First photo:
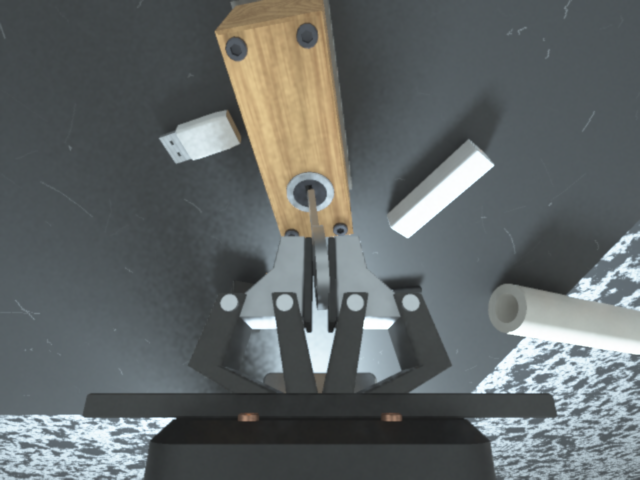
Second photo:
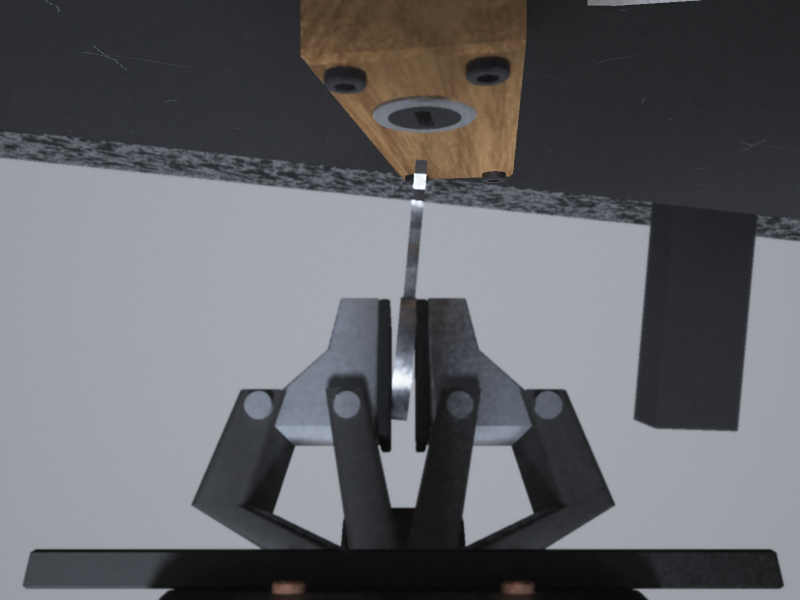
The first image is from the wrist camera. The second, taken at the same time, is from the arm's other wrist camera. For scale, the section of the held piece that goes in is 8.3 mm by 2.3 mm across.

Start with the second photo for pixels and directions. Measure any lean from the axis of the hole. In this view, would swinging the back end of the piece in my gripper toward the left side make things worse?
Yes

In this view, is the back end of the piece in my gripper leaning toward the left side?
Yes

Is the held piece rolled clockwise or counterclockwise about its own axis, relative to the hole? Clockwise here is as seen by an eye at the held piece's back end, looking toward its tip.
clockwise

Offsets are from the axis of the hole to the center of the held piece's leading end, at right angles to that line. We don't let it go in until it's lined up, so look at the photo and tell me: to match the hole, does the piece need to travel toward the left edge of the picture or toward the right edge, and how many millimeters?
Toward the right edge, 0.6 mm

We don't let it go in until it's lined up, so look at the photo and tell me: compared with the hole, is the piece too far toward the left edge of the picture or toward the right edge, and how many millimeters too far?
Toward the left edge, 0.6 mm

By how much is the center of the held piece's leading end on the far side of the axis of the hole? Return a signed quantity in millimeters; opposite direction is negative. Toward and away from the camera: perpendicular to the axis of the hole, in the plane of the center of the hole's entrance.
4.9

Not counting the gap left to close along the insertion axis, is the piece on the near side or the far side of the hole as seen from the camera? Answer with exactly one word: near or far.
far
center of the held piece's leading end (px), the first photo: (310, 194)
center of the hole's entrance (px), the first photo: (310, 193)
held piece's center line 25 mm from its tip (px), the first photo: (315, 236)
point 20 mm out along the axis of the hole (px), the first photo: (309, 225)
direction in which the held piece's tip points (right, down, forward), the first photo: [-0.09, -0.66, 0.74]
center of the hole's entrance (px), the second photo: (424, 118)
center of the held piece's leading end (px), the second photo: (421, 161)
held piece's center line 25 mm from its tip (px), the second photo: (410, 284)
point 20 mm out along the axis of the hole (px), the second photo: (424, 222)
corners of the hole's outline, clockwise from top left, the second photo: (413, 111), (429, 110), (434, 124), (420, 125)
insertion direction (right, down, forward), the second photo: [0.00, -1.00, -0.01]
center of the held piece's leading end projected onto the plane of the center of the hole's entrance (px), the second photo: (421, 126)
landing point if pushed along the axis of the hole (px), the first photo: (310, 183)

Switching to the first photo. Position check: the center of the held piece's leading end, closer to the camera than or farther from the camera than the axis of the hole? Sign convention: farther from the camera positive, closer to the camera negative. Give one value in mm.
-4.9

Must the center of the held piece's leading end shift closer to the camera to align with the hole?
no

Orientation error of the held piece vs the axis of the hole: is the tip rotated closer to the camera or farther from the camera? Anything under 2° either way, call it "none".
none
